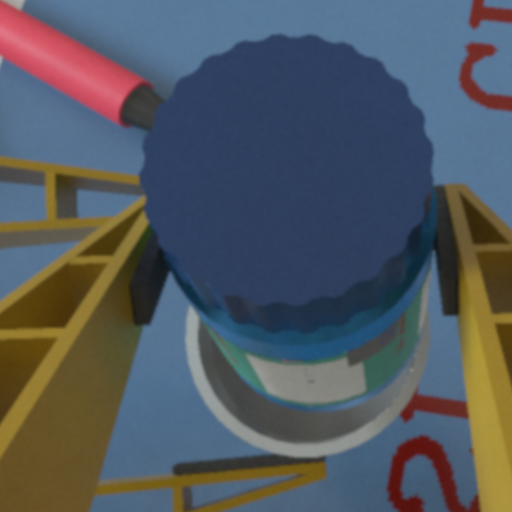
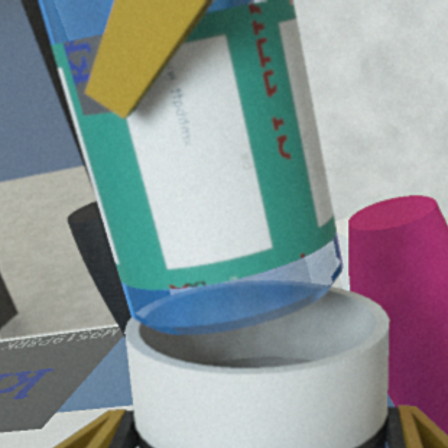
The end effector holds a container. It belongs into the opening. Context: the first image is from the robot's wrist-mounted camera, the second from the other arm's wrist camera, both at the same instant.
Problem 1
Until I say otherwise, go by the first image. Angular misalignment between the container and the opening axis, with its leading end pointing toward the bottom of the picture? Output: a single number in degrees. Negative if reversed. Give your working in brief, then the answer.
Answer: Leading end at x=322, y=310
50 mm back along its center line: x=296, y=200
If it were straight, that would be at x=290, y=277
The difference has a component of 78.9 px toward the top of the picture
At about 8.81 px/mm, that's 78.9 / 8.81 = 9.0 mm
Its back end leans asin(9.0 / 50) = 10° that way, so its leading end points toward the bottom of the picture
So: 10
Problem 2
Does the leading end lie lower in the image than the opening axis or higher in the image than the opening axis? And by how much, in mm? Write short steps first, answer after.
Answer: Leading end at x=322, y=310, opening at x=308, y=330
Gap along the axis ≈ 2.7 mm
Pushed straight in, it lands at x=323, y=311
Its miss has a component of 19.3 px toward the top of the picture
Scale that way ≈ 6.32 px/mm
Offset = 19.3 / 6.32 = 3.1 mm
So: higher, 3.1 mm
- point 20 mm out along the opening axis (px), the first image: x=296, y=323
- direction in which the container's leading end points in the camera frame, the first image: [-0.01, 0.38, 0.92]
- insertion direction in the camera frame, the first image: [-0.01, 0.21, 0.98]
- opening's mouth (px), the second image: x=258, y=321
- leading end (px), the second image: x=240, y=298
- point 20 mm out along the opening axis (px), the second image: x=252, y=186
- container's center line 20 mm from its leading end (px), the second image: x=208, y=165
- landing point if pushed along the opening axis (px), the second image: x=241, y=315
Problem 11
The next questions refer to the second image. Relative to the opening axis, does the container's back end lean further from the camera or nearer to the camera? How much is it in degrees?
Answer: further, 2°
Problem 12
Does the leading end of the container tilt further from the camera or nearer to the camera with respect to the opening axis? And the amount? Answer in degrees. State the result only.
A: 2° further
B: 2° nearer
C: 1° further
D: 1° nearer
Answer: B
